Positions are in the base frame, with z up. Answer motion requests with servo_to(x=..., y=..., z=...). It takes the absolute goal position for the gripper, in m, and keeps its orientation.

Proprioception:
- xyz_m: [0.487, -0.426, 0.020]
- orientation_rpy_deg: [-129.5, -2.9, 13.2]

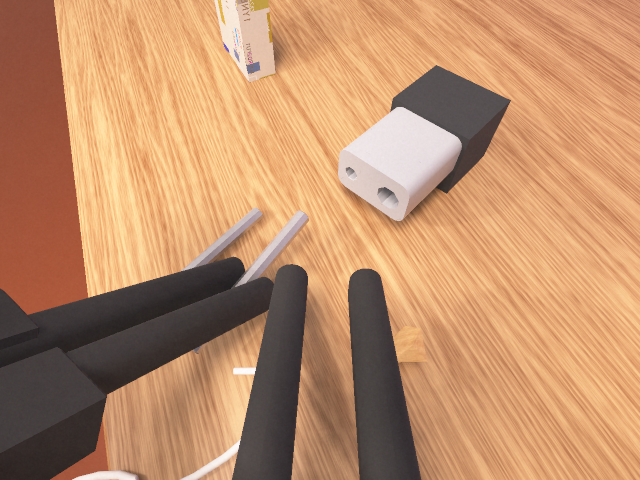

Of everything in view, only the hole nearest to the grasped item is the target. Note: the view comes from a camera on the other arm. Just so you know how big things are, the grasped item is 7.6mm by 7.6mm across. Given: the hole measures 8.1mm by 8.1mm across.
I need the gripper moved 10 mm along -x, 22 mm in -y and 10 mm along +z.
servo_to(x=0.477, y=-0.448, z=0.030)
